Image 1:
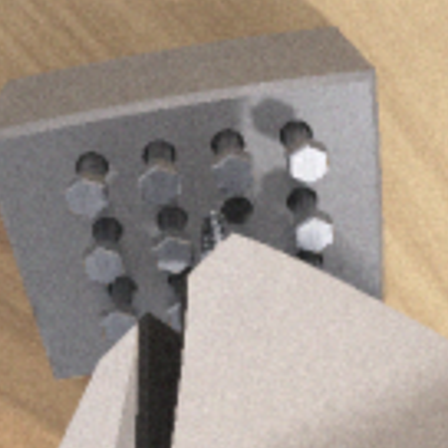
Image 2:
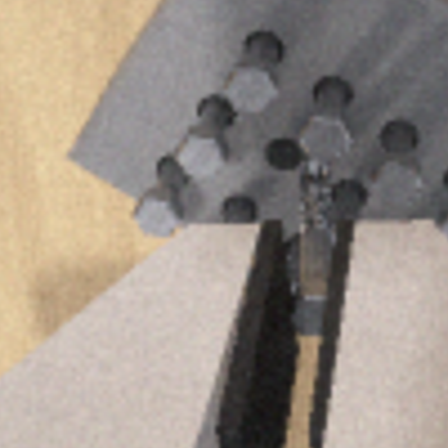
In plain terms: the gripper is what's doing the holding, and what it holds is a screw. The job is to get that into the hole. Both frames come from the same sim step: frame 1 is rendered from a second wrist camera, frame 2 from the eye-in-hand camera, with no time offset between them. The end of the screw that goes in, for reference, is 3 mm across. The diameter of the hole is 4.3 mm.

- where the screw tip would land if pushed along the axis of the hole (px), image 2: [314, 164]
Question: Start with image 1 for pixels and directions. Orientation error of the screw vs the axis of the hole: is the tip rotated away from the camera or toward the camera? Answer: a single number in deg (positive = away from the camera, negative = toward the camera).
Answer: -4
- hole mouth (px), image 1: [237, 210]
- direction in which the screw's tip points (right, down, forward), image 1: [0.07, -0.69, 0.72]
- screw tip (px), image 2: [314, 165]
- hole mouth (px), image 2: [284, 154]
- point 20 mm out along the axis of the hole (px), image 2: [258, 267]
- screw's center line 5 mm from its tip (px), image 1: [212, 242]
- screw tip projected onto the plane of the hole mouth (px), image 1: [212, 220]
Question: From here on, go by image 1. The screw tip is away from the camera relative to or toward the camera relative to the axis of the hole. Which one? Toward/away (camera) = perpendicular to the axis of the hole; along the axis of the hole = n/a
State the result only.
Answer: away
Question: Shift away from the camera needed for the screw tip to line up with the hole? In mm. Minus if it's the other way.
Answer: -1
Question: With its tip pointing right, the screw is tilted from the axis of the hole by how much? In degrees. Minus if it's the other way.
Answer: 5
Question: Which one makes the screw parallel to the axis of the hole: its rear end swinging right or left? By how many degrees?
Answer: 5° right
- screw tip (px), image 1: [213, 221]
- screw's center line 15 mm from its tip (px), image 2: [315, 248]
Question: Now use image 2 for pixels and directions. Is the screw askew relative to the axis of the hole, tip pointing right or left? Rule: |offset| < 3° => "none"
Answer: left
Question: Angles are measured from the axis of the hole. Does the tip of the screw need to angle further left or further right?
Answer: Further right
